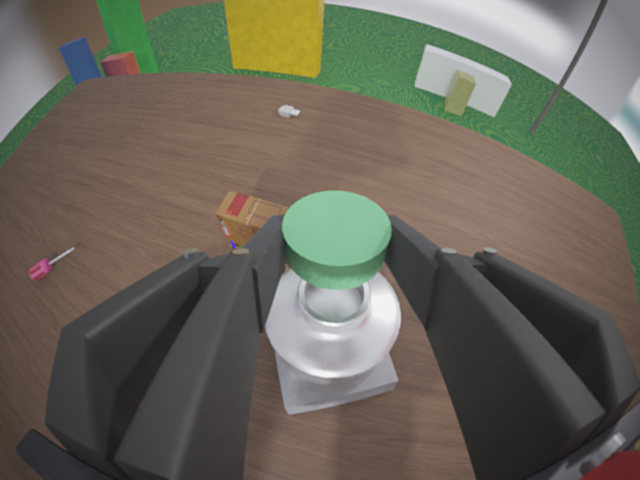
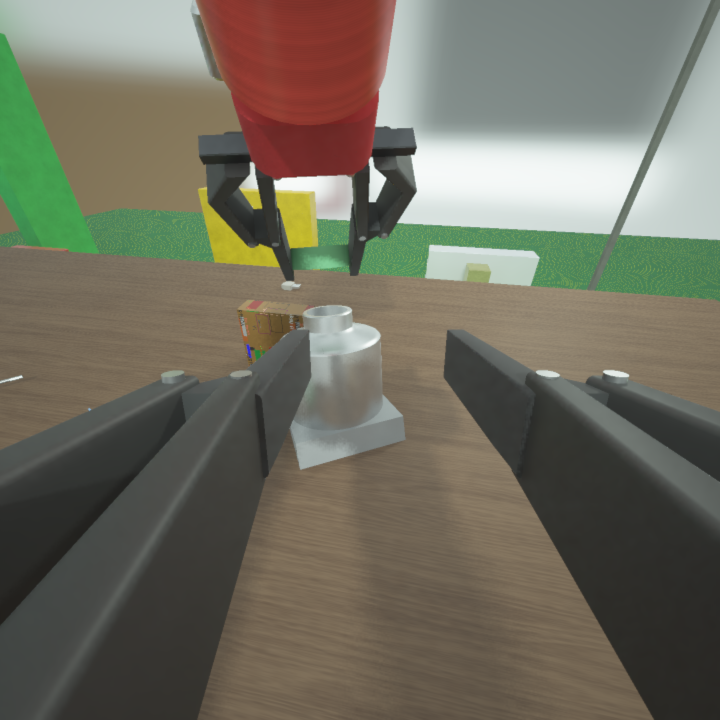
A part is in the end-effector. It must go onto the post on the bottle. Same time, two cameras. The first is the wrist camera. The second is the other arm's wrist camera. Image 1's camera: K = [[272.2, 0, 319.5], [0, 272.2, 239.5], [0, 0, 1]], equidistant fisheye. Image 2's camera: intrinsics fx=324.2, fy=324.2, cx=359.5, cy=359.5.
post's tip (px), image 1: (334, 291)
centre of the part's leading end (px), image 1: (335, 248)
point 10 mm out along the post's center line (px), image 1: (335, 282)
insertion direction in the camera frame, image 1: [0.00, 0.66, 0.75]
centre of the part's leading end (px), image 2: (321, 267)
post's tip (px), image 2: (327, 310)
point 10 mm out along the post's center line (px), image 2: (325, 299)
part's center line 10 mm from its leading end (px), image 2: (320, 254)
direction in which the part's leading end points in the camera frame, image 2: [0.07, 0.94, 0.33]
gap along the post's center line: 37 mm
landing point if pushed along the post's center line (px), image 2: (325, 310)
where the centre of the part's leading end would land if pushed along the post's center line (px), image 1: (332, 288)

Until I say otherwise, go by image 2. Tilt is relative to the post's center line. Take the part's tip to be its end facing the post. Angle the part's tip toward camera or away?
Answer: away

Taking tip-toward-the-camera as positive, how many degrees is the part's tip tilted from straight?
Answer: 3 degrees

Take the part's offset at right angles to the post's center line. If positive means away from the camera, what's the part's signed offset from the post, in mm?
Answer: +2 mm

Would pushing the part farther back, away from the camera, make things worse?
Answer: Yes

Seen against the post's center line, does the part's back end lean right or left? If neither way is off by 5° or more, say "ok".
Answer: ok
